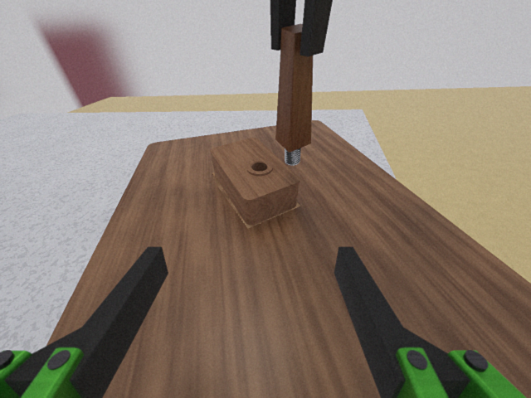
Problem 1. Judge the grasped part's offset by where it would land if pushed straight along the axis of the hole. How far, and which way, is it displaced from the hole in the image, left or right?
34 mm right
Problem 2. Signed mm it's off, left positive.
-34 mm
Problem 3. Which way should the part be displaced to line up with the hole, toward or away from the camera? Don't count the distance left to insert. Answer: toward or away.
away
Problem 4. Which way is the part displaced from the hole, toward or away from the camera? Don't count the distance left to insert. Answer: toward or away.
toward
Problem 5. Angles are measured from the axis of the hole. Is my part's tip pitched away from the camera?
Yes.
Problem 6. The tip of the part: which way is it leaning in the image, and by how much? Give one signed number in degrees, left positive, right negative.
-3°
